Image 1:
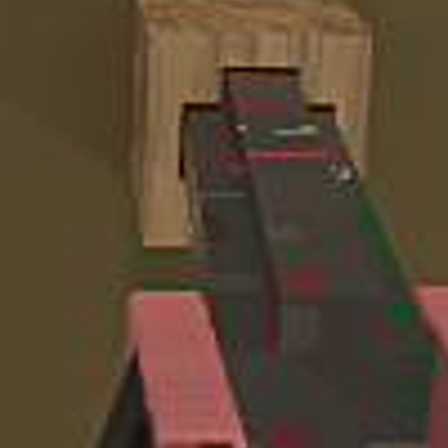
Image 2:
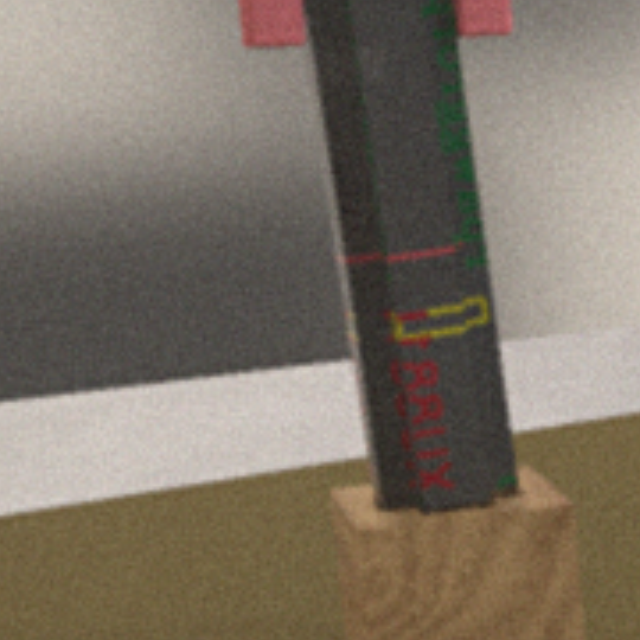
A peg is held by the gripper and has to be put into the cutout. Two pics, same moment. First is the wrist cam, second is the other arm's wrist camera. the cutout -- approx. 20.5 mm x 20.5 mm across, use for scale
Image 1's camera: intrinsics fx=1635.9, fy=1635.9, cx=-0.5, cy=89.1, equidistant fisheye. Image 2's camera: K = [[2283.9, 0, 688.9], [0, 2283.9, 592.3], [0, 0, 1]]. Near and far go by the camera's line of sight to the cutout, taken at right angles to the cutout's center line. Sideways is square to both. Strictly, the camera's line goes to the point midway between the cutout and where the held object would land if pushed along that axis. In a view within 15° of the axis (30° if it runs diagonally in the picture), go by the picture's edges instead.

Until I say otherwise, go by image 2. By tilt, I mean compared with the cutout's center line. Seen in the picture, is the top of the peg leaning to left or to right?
left
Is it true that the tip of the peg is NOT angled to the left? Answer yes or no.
yes
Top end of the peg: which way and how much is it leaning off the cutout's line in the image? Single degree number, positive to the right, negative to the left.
-3°
